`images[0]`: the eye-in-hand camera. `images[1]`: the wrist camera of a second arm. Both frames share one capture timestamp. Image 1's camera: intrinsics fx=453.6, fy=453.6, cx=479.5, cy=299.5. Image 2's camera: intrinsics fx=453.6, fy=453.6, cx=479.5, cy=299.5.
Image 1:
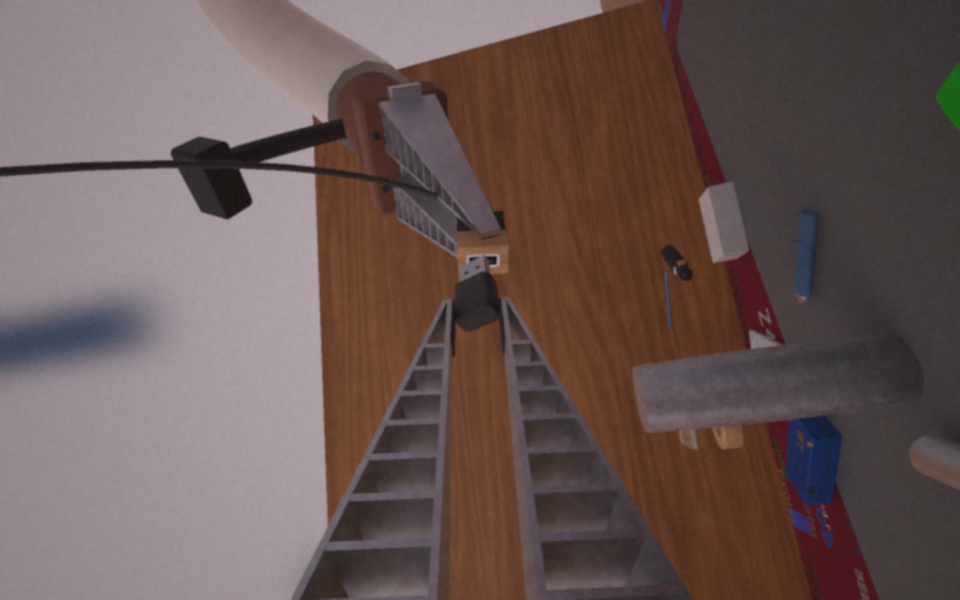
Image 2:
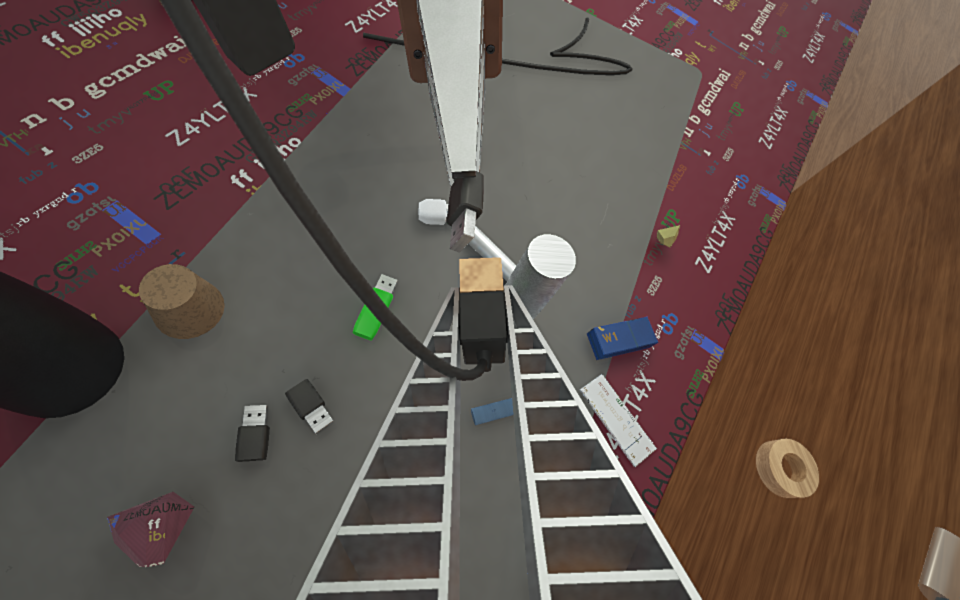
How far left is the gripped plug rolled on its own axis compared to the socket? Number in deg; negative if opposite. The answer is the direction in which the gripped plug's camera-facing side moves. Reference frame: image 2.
-31
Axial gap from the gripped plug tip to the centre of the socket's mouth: 11.6 mm
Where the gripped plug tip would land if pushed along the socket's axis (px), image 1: (473, 248)
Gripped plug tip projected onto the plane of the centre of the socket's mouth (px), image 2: (462, 270)
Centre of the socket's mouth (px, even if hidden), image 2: (481, 274)

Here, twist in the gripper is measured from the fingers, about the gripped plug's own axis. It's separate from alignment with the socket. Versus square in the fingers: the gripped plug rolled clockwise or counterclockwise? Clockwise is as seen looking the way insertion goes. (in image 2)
Counterclockwise
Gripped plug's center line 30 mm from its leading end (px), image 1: (477, 318)
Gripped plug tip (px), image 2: (461, 243)
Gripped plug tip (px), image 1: (474, 264)
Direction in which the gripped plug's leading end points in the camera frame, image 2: [-0.06, 0.88, -0.48]
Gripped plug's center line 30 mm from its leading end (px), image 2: (467, 183)

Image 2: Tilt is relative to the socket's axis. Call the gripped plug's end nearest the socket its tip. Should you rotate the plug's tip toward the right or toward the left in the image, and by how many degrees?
Toward the right, 5°

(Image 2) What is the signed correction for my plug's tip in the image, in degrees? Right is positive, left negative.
5°
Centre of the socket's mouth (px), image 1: (482, 260)
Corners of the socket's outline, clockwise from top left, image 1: (468, 256), (496, 255), (496, 264), (469, 265)

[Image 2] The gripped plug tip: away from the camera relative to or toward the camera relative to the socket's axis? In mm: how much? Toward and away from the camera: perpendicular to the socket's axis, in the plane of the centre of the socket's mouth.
Toward, 3.7 mm
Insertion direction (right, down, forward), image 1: [-0.03, -0.65, 0.76]

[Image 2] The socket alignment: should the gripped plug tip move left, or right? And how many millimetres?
Right, 6.9 mm
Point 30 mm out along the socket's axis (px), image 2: (478, 210)
